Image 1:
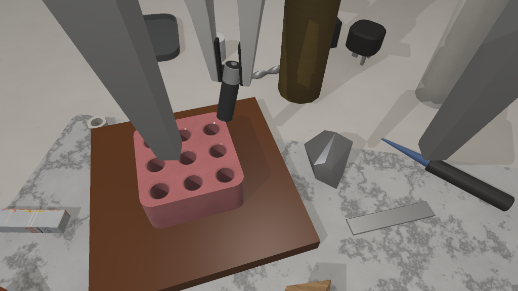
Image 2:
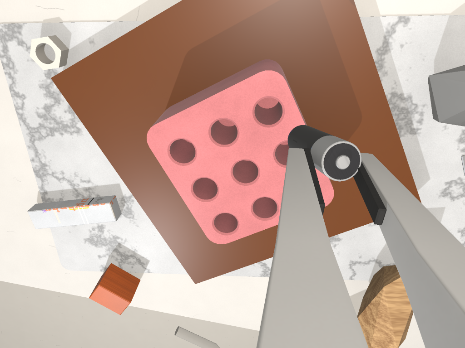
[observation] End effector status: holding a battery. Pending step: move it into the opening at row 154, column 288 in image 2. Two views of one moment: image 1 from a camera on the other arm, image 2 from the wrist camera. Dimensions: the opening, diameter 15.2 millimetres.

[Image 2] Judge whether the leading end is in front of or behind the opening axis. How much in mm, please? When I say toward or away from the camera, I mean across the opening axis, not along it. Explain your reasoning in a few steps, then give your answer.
Image 2: leading end at (302, 139), opening at (288, 154)
Image 1: leading end at (224, 117), opening at (217, 150)
Let g be the gap along the axis, d the offset away from image 2's camera, and s the offset to the right in image 2
s ≈ 8.3 mm
In image 2 it looks -5.7 mm out along the axis: 0.39 g + 0.92 d - 0.05 s = -5.7
In image 1 it looks 27.8 mm out along the axis: 0.63 g - 0.77 d - 0.04 s = 27.8
Solving: g = 24.8 mm, d = -16.3 mm
Answer: 16.3 mm in front

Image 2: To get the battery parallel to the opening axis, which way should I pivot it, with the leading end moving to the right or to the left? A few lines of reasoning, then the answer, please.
Leading end at (302, 139)
50 mm back along its center line: (342, 161)
If it were straight, that would be at (316, 189)
The difference has a component of 30.5 px to the right
At about 2.96 px/mm, that's 30.5 / 2.96 = 10.3 mm
Its tail end leans asin(10.3 / 50) = 12° that way, so its leading end points to the left
Answer: right

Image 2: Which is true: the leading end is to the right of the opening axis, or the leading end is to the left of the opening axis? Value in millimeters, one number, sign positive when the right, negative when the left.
8.3

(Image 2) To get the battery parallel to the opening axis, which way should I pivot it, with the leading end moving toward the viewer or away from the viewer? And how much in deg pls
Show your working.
Leading end at (302, 139)
50 mm back along its center line: (342, 161)
If it were straight, that would be at (316, 189)
The difference has a component of 19.4 px toward the viewer
At about 2.54 px/mm, that's 19.4 / 2.54 = 7.6 mm
Its tail end leans asin(7.6 / 50) = 9° that way, so its leading end points away from the viewer
Answer: 9 deg toward
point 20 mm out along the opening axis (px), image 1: (216, 135)
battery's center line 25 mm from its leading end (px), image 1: (229, 92)
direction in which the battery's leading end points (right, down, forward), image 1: [-0.21, 0.75, 0.63]
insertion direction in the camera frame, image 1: [-0.02, 0.64, 0.77]
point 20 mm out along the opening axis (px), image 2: (291, 169)
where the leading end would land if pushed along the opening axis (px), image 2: (297, 123)
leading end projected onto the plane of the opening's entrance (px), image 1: (226, 135)

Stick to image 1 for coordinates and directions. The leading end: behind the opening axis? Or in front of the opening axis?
behind

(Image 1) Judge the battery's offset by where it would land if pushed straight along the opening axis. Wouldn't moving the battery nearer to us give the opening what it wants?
Yes
